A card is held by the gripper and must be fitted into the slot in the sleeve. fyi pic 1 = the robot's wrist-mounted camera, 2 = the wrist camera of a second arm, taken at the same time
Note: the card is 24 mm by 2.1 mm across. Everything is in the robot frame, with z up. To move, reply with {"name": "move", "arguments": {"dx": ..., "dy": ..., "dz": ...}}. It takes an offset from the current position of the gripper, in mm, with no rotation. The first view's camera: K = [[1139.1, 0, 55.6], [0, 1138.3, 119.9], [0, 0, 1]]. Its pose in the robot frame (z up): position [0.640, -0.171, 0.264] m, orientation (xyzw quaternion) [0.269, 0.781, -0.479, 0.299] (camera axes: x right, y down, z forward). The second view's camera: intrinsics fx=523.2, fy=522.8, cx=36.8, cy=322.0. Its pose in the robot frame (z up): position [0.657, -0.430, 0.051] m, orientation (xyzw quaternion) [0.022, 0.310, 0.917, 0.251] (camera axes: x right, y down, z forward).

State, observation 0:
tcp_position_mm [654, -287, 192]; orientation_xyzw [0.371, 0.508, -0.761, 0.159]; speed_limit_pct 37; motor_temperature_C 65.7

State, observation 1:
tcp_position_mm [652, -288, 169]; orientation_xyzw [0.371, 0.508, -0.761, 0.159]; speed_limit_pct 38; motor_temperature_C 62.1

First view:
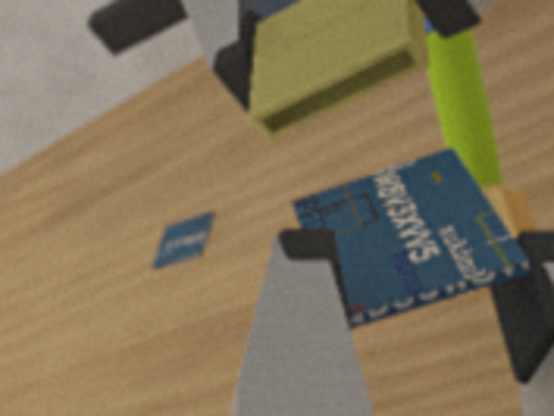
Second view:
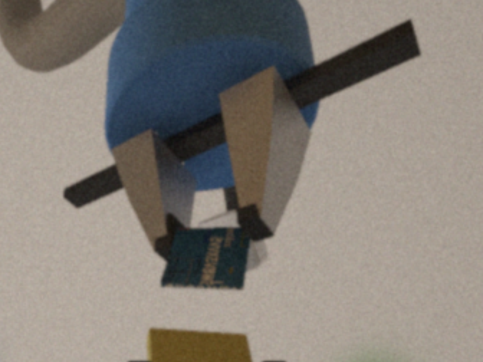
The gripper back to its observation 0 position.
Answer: {"name": "move", "arguments": {"dx": 2, "dy": 1, "dz": 23}}
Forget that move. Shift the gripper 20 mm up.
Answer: {"name": "move", "arguments": {"dx": 0, "dy": 0, "dz": 20}}
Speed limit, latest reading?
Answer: 38%
